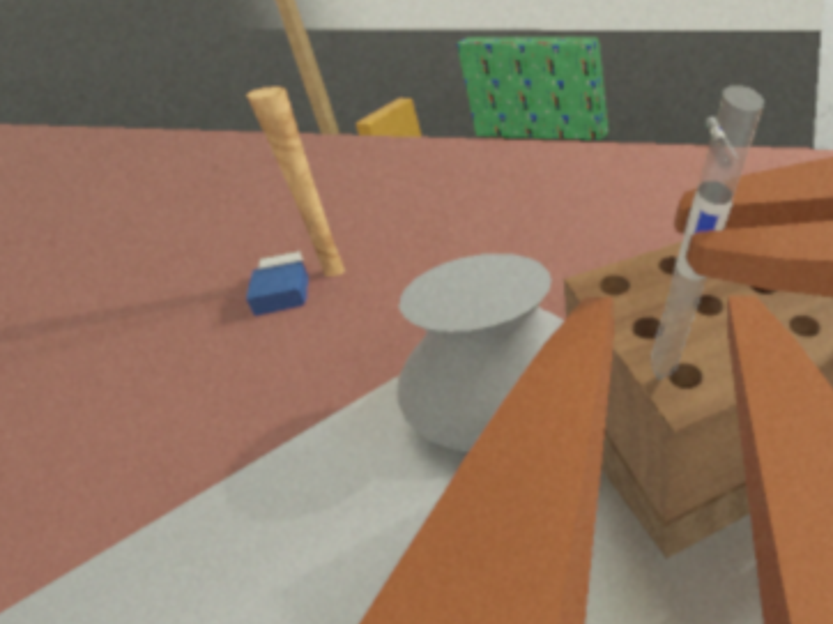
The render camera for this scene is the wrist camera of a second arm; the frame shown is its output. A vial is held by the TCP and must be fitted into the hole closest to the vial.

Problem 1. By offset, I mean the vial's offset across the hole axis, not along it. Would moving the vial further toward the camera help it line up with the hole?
No
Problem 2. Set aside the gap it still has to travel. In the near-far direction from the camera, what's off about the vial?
It's too near the camera.
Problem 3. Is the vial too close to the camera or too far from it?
Too close
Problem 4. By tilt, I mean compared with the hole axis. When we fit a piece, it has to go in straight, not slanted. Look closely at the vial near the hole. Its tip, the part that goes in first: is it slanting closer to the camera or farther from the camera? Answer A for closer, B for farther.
B
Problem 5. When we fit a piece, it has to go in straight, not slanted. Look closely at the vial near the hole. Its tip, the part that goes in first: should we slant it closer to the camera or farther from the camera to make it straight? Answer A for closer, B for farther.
A
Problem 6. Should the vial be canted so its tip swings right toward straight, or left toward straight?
Right
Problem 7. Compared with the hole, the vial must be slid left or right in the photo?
Right
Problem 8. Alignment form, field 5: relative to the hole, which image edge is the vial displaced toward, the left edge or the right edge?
Left edge
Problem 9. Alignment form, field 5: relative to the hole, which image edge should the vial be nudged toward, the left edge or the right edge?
Right edge
